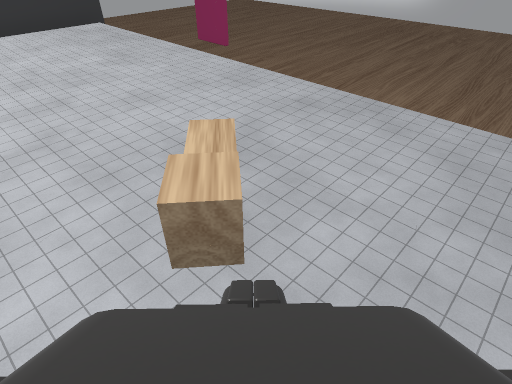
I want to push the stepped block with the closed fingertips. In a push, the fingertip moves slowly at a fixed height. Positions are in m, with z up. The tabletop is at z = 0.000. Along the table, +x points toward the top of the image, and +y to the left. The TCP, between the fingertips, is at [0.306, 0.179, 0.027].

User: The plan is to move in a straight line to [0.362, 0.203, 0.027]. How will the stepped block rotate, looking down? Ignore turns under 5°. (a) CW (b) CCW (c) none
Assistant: c
